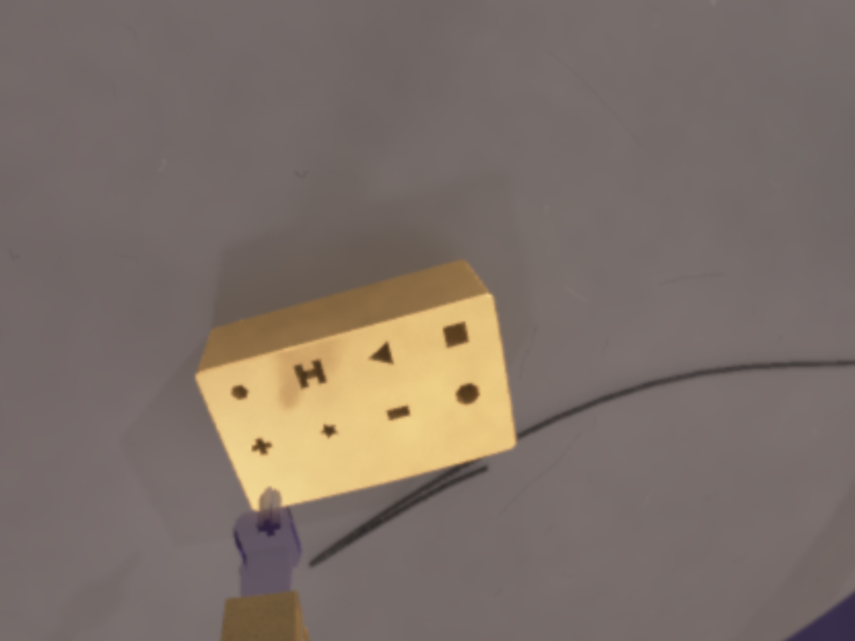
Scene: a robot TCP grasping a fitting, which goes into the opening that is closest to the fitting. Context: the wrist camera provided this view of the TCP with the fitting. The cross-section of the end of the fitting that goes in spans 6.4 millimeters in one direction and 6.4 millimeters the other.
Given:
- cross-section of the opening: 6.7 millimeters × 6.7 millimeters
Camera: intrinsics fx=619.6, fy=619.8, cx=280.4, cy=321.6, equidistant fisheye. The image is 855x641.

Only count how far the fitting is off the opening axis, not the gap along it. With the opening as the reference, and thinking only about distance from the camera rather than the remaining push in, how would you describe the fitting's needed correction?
Closer to the camera
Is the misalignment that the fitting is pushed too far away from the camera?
Yes
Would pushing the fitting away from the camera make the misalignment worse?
Yes
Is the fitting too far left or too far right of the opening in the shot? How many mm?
Right, 4.2 mm
